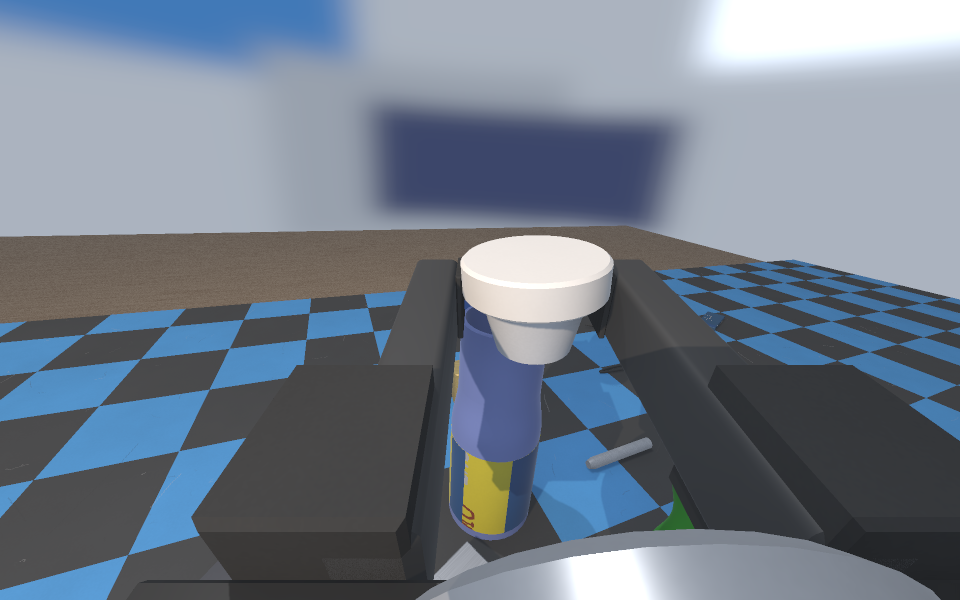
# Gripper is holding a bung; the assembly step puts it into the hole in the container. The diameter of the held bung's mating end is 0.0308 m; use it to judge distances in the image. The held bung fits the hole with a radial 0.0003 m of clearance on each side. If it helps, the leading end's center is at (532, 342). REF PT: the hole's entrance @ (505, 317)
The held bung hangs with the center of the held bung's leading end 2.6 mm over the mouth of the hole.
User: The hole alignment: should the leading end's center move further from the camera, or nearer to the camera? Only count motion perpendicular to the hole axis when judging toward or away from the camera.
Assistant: further

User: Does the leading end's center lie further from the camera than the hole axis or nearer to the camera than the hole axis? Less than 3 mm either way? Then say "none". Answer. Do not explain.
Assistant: nearer

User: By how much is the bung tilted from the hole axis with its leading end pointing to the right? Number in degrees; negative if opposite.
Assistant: 5.4

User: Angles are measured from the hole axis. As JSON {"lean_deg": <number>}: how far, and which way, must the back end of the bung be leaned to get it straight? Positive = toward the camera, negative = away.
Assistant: {"lean_deg": -4.7}

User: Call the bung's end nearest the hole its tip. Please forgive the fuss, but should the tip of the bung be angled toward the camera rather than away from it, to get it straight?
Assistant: Yes

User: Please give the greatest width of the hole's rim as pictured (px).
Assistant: 81 px

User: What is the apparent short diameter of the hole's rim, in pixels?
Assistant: 34 px

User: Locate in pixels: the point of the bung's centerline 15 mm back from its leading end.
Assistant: (533, 300)

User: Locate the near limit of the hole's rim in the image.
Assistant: (502, 336)

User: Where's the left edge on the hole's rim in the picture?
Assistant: (466, 313)

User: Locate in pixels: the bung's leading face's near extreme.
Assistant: (532, 364)

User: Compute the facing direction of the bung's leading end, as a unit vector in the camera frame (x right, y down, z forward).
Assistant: [0.05, 0.90, 0.44]

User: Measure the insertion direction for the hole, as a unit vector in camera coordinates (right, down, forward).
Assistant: [-0.06, 0.92, 0.38]

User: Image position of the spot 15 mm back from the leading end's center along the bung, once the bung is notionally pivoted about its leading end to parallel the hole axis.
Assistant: (538, 299)

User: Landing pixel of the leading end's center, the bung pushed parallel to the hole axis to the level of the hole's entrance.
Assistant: (531, 349)

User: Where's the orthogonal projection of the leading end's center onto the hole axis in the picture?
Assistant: (506, 311)
